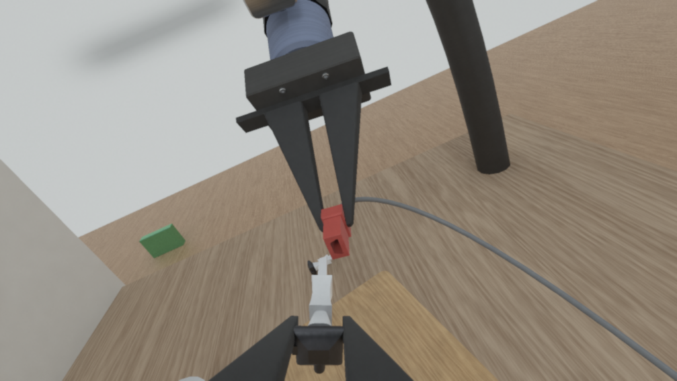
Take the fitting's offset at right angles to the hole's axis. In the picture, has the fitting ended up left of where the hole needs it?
Yes
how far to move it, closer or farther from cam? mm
closer, 9 mm
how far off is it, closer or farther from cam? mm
farther, 9 mm
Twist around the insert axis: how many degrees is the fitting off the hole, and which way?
19°, clockwise
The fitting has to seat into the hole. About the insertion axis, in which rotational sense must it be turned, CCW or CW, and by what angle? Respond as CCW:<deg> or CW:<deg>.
CCW:19
